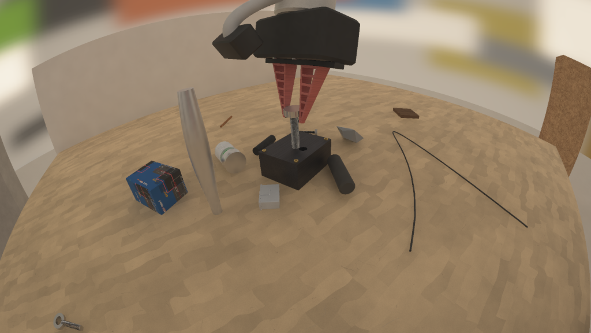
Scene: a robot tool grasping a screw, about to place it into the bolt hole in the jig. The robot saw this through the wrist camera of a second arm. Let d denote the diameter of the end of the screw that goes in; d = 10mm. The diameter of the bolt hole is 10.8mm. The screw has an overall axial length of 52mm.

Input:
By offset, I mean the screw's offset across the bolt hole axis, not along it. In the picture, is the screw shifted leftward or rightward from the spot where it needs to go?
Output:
It's shifted leftward.
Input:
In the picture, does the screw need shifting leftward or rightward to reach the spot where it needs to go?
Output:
It needs shifting rightward.
